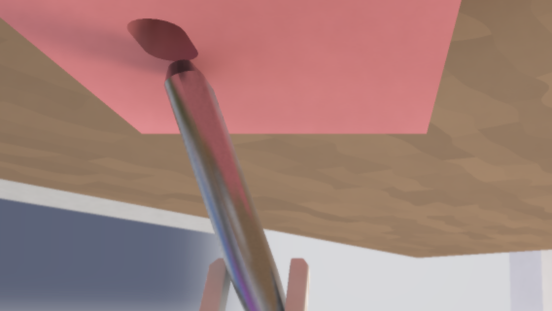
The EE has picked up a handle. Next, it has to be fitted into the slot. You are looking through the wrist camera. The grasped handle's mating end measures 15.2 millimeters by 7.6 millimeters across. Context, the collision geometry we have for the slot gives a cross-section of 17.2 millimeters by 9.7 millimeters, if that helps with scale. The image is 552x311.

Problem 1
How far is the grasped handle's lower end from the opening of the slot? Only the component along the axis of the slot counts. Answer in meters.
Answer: 0.001 m

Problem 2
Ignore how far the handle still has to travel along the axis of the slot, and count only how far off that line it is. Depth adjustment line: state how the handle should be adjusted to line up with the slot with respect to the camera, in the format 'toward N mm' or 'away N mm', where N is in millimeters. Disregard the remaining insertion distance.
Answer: toward 10 mm

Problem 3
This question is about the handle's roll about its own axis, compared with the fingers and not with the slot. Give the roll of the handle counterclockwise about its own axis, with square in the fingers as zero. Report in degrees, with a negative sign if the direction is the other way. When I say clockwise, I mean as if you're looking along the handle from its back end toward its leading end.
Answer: 0

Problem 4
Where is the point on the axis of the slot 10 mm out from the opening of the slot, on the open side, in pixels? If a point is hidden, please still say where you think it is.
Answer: (161, 95)

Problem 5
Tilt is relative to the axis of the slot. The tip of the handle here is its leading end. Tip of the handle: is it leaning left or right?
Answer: Left.

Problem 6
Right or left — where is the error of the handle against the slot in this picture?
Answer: Right

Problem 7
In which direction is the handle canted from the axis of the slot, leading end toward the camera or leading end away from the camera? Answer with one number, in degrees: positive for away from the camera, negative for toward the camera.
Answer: +7

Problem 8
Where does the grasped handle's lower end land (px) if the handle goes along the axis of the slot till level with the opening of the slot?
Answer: (183, 65)

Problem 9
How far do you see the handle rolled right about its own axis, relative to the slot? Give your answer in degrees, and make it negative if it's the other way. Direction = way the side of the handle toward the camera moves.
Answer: 0

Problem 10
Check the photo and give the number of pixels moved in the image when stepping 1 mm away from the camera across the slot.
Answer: 2.4

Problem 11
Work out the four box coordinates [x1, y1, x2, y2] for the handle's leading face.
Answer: [168, 59, 198, 81]

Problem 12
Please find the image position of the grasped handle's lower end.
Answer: (183, 70)

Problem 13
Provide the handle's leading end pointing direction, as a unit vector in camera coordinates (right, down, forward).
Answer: [-0.35, -0.93, 0.13]
